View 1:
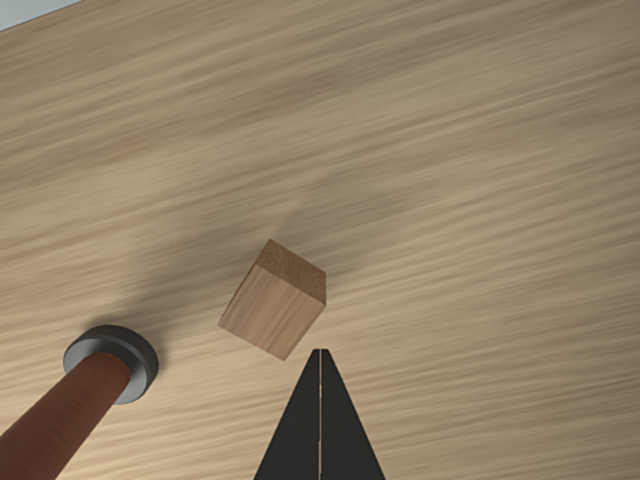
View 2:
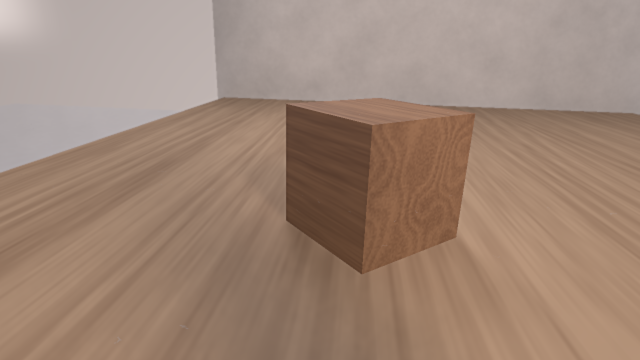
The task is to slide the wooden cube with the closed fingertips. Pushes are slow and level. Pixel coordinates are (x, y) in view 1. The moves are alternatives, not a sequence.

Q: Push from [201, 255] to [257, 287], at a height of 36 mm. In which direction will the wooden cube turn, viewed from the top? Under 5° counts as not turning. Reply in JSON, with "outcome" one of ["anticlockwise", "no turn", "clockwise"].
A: {"outcome": "no turn"}

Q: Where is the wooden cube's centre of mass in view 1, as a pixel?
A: [276, 296]

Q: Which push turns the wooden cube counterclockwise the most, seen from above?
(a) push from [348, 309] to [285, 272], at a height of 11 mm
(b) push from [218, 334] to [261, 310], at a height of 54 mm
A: (a)
